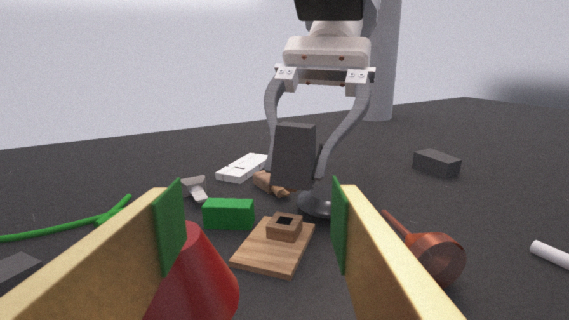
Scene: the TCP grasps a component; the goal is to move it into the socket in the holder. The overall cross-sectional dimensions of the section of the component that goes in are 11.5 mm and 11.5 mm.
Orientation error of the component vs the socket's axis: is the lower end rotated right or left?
Left
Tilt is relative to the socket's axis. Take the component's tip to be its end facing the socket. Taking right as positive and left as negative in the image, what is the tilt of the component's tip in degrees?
-3.9°
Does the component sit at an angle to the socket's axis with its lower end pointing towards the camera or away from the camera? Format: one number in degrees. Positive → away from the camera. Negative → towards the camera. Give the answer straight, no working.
-3.0
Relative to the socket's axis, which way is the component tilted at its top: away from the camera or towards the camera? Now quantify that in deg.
Away, 3.0 degrees
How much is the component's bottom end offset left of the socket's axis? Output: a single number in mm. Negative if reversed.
-6.7
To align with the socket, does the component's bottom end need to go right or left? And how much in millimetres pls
Left, 6.7 mm
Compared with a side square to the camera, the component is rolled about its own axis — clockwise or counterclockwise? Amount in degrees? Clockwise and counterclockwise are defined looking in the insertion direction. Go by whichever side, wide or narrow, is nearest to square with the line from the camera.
Can't tell exactly from this view: probably between 23.0 degrees clockwise and 8.0 degrees counterclockwise. A closer look or another angle would help.
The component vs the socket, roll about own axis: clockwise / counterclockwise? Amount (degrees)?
Can't tell exactly from this view: probably between 22.0 degrees clockwise and 9.0 degrees counterclockwise. I'd look again from closer, or from another side.
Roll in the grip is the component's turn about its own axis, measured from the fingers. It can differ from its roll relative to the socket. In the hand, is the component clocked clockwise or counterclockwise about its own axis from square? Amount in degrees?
Can't tell exactly from this view: somewhere between 12.0 degrees clockwise and 19.0 degrees counterclockwise. I'd look again from closer, or from another side.
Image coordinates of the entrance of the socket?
x=284, y=220
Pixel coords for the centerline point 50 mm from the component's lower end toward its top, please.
x=296, y=125
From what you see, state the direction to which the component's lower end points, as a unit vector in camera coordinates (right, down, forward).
[-0.04, 0.96, 0.29]
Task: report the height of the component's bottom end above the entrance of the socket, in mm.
26.5 mm
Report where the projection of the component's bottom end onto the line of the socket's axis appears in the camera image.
x=283, y=190
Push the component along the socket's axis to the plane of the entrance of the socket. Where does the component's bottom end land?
x=293, y=220
